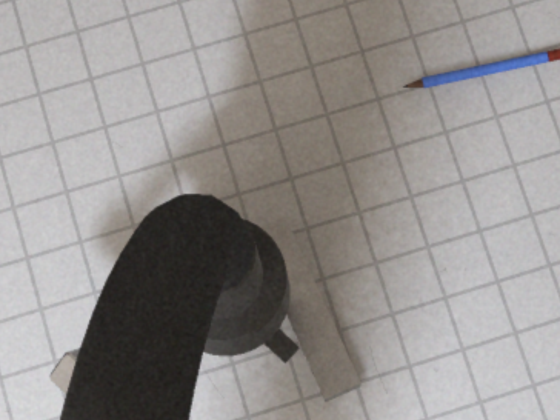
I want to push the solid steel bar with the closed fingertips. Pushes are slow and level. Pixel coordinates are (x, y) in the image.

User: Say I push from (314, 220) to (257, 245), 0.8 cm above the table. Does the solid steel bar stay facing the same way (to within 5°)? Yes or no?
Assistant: No
